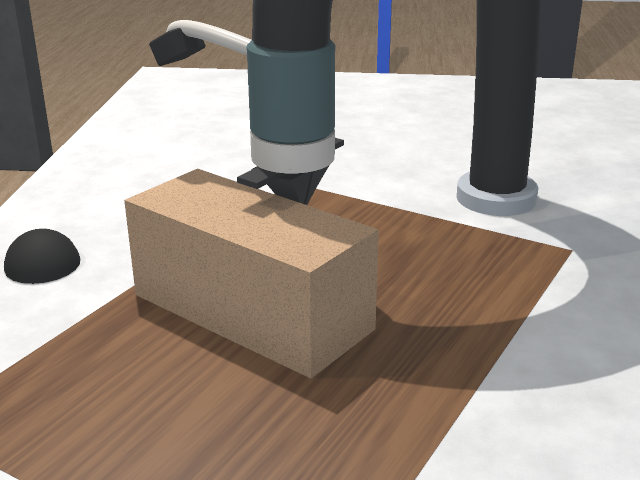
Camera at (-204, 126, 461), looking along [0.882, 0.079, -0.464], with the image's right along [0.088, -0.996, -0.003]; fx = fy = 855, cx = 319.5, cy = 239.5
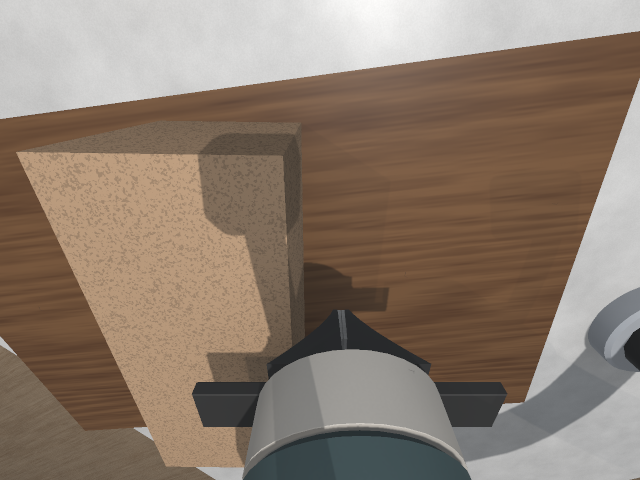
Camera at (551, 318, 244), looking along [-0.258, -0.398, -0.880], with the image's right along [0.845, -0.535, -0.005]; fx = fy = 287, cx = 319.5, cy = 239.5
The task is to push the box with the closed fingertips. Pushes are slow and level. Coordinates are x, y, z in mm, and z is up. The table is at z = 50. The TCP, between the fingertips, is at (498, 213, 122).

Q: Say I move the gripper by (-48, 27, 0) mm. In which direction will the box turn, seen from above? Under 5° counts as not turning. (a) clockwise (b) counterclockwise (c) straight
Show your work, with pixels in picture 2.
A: The push goes from (340, 320) to (245, 324).
In picture 2, it goes mostly left.
The center of mass is at (231, 300). Projected to the push's height, it's at (220, 327).
The push's line passes through the center of mass.
Pushing left, through the center of mass, slides it with almost no turn.
Answer: c
